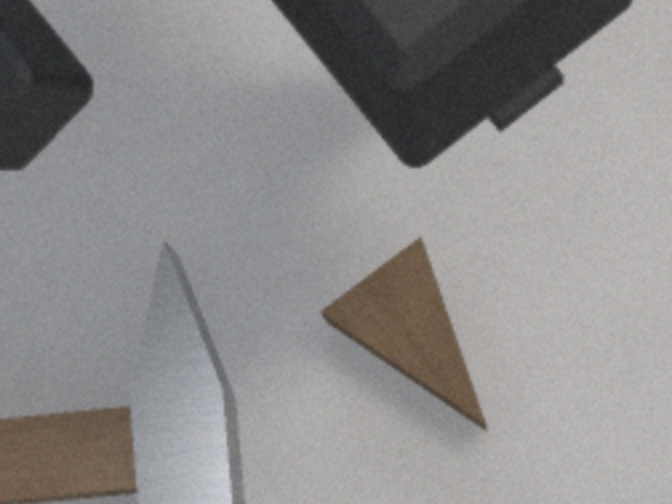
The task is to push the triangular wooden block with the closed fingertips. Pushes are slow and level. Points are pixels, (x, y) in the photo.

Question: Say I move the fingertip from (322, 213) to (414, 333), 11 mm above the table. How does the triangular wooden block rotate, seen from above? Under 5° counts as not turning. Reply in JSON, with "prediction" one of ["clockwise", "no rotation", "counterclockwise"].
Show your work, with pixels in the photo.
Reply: In the photo, it goes mostly down.
The center of mass is at (410, 329).
The push's line passes through the center of mass.
Pushing down, through the center of mass, slides it with almost no turn.
Answer: {"prediction": "no rotation"}
